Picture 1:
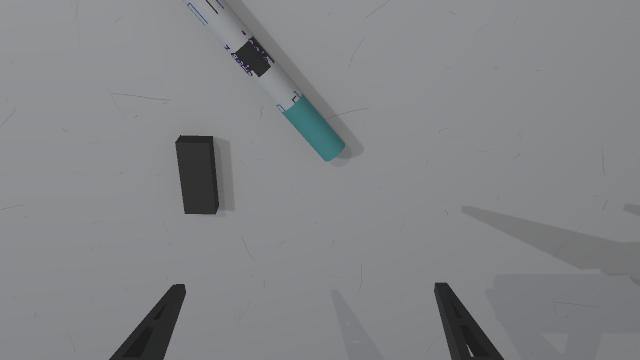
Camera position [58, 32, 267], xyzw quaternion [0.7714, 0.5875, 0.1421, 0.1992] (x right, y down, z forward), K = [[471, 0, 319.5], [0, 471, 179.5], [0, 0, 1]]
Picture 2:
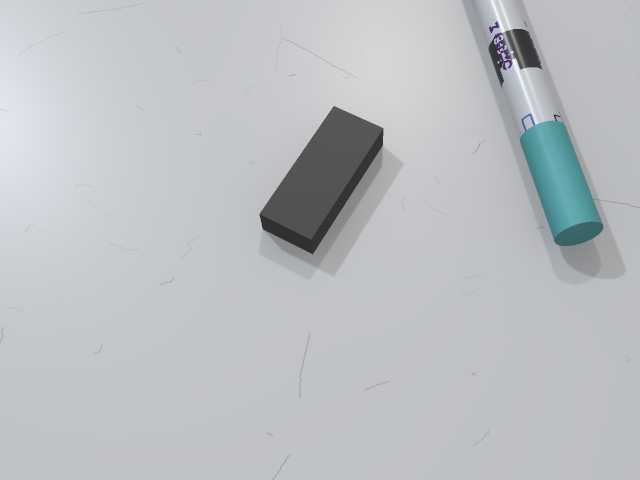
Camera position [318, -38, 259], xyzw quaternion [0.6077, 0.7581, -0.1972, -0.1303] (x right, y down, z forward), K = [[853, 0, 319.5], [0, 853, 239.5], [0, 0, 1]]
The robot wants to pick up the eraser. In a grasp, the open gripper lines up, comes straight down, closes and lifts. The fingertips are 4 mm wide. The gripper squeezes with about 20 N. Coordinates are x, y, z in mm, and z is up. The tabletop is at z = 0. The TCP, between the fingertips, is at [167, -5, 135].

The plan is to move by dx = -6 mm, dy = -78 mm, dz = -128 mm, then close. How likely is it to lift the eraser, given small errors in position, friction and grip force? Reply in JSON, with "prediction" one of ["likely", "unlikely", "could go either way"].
{"prediction": "likely"}

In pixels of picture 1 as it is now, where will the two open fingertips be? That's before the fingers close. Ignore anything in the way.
[120, 166] and [264, 164]

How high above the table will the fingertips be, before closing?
8 mm

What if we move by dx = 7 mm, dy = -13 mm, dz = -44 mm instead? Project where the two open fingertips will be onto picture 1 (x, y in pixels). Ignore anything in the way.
[191, 239] and [389, 237]

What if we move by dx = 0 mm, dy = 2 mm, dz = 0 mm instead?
[189, 287] and [439, 285]

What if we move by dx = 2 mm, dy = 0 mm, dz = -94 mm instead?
[233, 173] and [400, 171]

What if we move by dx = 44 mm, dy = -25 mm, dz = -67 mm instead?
[208, 274] and [376, 273]

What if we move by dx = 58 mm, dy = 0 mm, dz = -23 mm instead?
[248, 348] and [444, 348]

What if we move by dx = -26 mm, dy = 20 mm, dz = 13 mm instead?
[200, 241] and [494, 238]
